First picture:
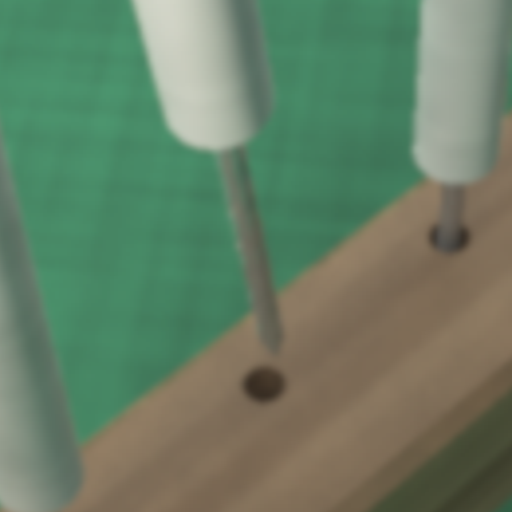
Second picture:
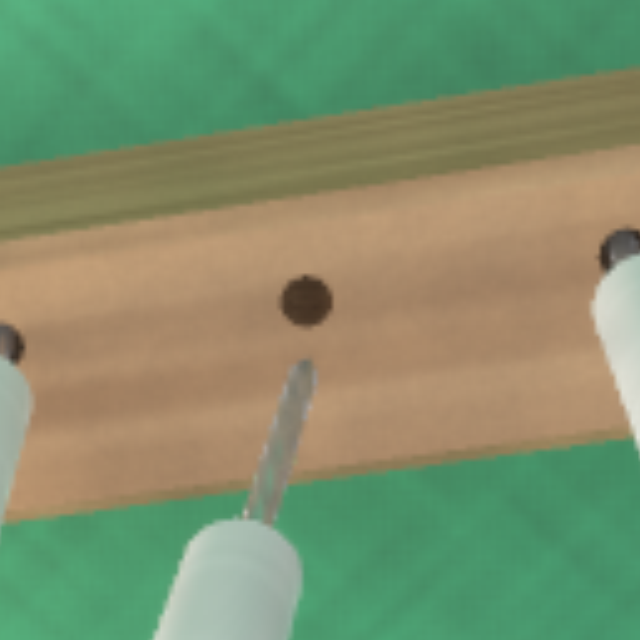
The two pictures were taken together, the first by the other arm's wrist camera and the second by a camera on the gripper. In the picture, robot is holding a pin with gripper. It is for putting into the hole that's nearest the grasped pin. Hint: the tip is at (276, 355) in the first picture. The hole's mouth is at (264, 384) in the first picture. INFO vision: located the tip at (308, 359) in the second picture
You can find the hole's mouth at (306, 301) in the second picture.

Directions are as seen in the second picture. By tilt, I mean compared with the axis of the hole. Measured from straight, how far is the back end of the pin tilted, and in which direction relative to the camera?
2°, away from the camera
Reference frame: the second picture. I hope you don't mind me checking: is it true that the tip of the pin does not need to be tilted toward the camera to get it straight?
Yes
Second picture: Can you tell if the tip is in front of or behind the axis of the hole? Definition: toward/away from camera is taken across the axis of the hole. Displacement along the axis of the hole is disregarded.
Behind
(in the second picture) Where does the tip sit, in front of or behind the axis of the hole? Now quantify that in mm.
Behind, 2.2 mm
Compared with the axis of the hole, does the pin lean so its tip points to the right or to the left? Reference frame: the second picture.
Right
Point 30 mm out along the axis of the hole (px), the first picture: (248, 156)
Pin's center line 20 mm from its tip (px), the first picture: (247, 225)
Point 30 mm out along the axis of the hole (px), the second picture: (310, 449)
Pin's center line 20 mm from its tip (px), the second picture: (273, 473)
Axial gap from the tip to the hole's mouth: 6.9 mm
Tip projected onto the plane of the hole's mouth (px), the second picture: (307, 329)
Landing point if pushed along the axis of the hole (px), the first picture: (278, 400)
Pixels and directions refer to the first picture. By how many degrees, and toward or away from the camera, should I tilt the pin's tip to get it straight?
6 degrees, toward the camera.
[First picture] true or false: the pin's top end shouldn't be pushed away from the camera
false
